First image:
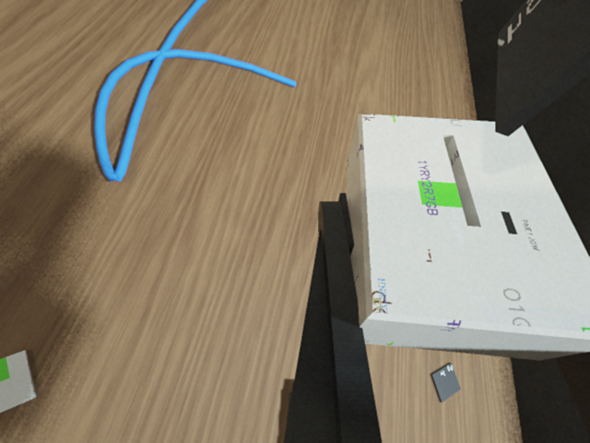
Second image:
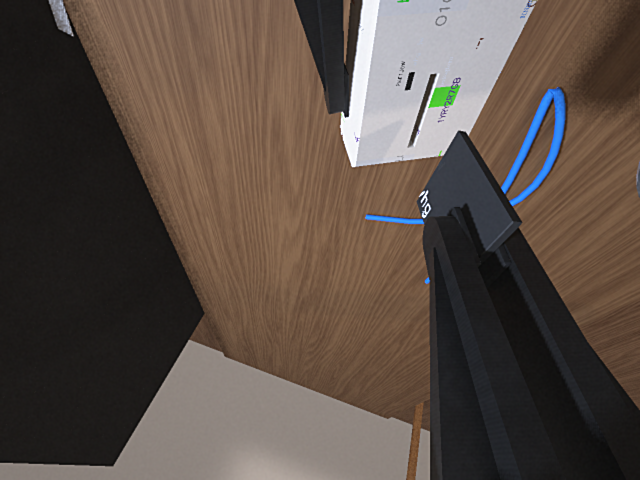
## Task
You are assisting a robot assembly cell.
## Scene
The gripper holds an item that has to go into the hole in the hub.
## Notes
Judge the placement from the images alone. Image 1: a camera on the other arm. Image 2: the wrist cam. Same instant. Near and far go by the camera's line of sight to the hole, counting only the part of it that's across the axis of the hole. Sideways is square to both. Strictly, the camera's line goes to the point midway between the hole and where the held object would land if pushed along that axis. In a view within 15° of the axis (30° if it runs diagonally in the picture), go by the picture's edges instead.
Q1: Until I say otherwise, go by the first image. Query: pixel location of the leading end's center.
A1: (501, 80)
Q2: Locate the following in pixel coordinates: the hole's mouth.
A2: (459, 175)
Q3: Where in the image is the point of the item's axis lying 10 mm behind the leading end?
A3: (563, 17)
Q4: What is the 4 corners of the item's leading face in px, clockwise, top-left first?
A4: (497, 34), (508, 38), (507, 137), (493, 132)
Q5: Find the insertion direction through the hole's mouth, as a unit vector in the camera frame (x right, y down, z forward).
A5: [0.00, 0.54, 0.84]
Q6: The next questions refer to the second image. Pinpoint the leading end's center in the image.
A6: (438, 169)
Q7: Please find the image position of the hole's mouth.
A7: (421, 114)
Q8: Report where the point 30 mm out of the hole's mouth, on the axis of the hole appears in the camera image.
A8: (464, 192)
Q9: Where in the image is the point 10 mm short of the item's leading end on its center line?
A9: (449, 193)
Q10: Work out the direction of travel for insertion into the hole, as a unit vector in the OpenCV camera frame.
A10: [-0.18, -0.84, 0.52]
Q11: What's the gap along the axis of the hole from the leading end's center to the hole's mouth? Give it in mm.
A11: 17 mm
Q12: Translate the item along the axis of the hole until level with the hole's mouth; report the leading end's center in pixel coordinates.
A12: (417, 129)
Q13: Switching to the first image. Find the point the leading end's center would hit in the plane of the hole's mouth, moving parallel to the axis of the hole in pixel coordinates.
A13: (453, 156)
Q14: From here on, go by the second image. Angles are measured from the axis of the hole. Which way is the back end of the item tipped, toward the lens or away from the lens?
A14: Toward the lens
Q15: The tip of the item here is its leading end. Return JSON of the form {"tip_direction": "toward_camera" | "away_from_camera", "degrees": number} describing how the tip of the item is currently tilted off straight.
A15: {"tip_direction": "away_from_camera", "degrees": 13}
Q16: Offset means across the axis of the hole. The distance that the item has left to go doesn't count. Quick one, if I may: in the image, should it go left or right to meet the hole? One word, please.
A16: right
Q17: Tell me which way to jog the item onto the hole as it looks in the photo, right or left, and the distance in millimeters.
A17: Right, 3 millimeters
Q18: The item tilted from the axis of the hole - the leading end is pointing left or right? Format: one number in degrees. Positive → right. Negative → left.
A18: 2
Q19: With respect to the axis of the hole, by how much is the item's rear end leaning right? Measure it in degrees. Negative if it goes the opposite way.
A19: -2
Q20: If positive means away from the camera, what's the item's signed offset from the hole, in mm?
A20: +4 mm
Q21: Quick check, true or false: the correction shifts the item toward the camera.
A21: True
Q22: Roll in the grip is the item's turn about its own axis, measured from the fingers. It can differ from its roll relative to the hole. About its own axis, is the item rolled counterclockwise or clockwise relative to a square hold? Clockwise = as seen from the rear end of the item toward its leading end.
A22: clockwise
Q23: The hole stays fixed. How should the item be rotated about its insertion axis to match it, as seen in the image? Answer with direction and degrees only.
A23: counterclockwise 12 degrees
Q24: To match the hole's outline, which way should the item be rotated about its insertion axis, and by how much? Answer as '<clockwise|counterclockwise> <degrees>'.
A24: counterclockwise 12
